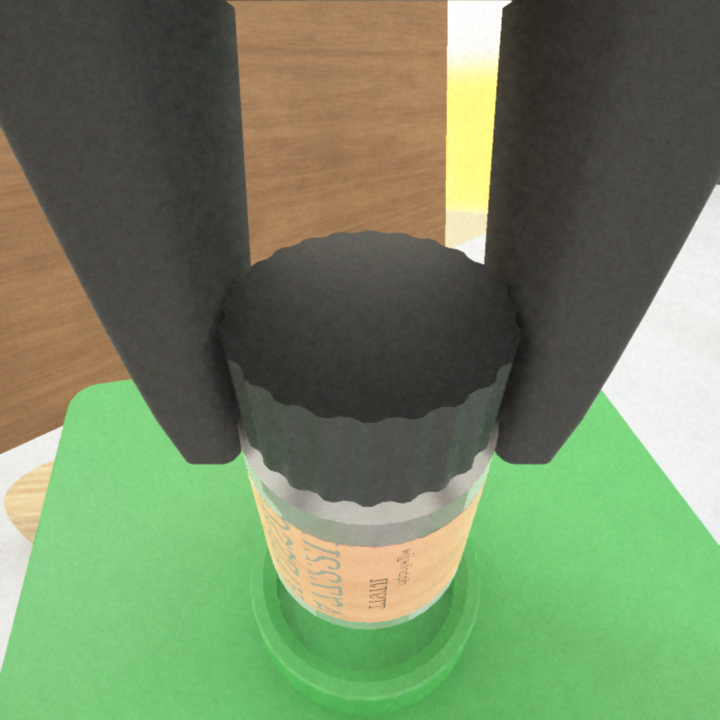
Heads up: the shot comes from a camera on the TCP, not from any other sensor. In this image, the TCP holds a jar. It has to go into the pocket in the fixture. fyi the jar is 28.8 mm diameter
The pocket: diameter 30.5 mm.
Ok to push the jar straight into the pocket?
Yes. It's lined up and straight, so slide it straight in.
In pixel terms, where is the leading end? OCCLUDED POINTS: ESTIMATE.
(365, 532)
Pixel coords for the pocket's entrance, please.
(365, 565)
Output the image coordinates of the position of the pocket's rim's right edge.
(455, 567)
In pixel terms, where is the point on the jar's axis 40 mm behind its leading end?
(369, 338)
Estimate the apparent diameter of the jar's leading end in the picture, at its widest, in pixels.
162 px
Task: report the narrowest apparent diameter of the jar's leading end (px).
153 px
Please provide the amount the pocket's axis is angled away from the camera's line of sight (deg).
23.6 deg
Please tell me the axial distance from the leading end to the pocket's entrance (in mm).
11.5 mm
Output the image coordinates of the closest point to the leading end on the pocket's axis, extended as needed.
(365, 532)
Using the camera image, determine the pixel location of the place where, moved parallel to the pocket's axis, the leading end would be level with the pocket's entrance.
(365, 565)
